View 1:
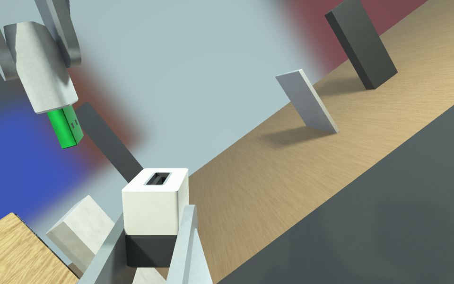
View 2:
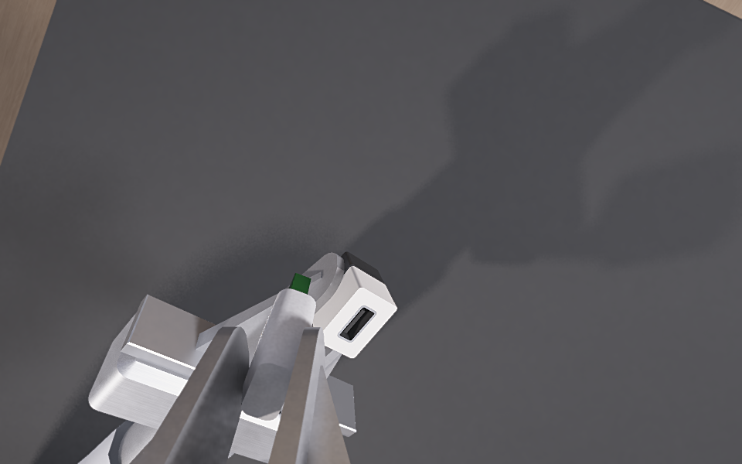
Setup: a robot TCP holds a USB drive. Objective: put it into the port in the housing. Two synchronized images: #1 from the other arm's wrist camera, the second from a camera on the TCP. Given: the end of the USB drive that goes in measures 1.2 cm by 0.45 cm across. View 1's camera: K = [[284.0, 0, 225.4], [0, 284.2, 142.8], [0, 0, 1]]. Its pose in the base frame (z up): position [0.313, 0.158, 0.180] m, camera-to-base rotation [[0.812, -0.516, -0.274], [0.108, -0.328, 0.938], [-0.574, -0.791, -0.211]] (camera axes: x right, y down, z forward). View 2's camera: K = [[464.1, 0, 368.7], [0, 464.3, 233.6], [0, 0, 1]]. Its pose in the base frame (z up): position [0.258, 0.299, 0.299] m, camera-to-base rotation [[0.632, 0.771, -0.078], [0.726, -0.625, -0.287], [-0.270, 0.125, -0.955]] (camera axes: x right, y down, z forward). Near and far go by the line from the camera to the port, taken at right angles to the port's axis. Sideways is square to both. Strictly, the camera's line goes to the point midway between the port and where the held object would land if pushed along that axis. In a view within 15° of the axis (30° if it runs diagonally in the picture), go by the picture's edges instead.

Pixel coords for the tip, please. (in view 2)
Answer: [295, 292]
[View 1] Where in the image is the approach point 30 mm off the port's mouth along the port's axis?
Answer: [154, 81]
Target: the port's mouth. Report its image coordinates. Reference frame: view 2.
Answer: [356, 324]
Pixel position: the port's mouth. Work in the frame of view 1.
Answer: [158, 178]
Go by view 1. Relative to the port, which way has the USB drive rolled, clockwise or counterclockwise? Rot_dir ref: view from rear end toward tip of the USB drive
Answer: Counterclockwise
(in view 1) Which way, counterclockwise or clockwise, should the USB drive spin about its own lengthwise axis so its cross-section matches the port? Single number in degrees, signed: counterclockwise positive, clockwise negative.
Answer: -16
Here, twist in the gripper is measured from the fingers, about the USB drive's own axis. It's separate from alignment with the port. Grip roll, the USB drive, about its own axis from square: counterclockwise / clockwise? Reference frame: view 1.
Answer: Clockwise
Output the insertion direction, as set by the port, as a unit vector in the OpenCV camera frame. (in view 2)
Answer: [-0.24, -0.44, 0.87]
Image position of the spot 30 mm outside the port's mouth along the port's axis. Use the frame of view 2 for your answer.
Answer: [382, 394]
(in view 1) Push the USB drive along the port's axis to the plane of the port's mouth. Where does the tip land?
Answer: [77, 173]
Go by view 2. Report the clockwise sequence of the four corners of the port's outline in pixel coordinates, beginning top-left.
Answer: [363, 306], [375, 313], [350, 341], [338, 335]
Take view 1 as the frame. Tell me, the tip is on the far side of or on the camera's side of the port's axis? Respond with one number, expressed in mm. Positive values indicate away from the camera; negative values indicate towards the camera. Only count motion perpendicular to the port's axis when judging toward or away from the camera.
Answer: 15.0
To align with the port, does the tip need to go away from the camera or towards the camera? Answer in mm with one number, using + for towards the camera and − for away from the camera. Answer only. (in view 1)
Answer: 15.0
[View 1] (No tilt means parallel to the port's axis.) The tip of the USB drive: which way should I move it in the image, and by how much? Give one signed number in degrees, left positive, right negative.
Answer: 14°
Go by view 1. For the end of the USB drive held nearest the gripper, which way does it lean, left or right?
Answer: left
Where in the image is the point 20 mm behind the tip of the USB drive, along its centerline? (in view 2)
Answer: [282, 341]
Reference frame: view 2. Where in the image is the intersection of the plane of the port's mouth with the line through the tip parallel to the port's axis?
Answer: [292, 272]
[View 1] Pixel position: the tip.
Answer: [73, 142]
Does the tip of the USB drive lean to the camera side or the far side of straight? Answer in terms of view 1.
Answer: It leans to the far side, by 3°.
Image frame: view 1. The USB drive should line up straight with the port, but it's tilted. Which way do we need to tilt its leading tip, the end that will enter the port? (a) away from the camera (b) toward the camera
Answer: b
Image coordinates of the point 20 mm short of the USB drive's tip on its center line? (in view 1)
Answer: [48, 81]
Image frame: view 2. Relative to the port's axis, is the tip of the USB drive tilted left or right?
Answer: Right
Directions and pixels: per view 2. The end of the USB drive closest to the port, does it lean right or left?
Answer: It leans right.
